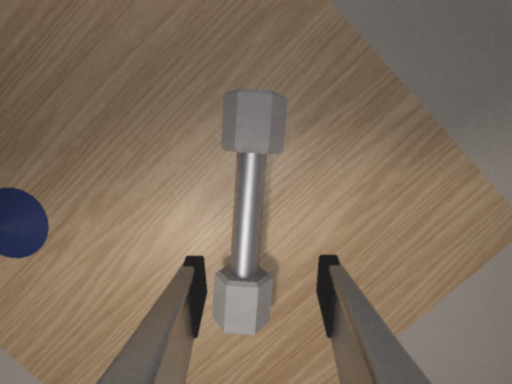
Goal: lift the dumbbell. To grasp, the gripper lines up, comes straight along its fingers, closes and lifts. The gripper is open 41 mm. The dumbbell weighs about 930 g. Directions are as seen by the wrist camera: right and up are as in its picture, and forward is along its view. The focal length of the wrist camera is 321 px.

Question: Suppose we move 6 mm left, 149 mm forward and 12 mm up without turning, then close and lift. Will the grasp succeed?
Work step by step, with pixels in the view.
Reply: Open fingertips: (226, 214) and (275, 214)
Their height above the table: 16 mm
Way in: clear.
The fingers overlap it by 20 mm from their tips.
Width at the pads: 24 mm
Once gripped, the pads press on it head-on.
Weight: about 930 g
Center of mass: (247, 213)
The pads can hold that.
Answer: Yes.
